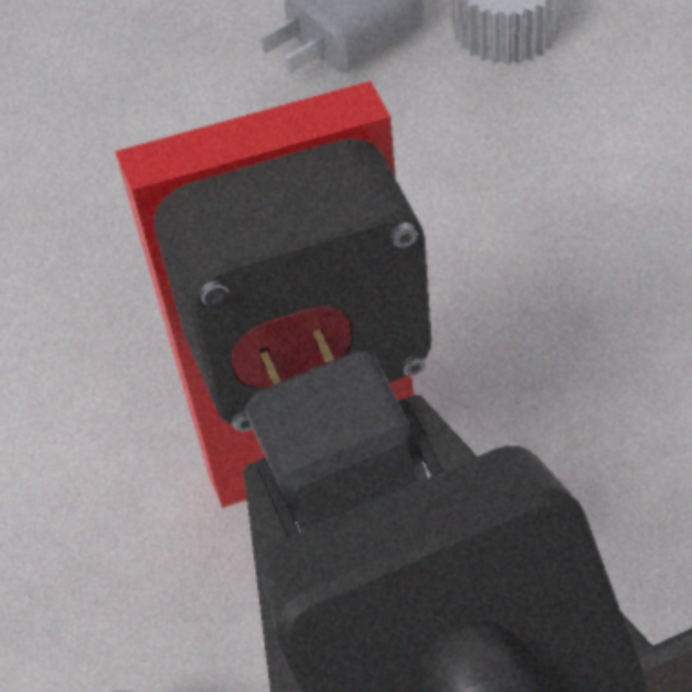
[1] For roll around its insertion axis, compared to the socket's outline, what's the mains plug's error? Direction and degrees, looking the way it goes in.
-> Counterclockwise 7°
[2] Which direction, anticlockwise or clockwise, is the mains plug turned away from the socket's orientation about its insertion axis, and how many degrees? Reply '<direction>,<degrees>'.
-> anticlockwise,7
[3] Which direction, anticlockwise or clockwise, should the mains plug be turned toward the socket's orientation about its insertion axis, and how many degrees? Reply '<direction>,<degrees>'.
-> clockwise,7
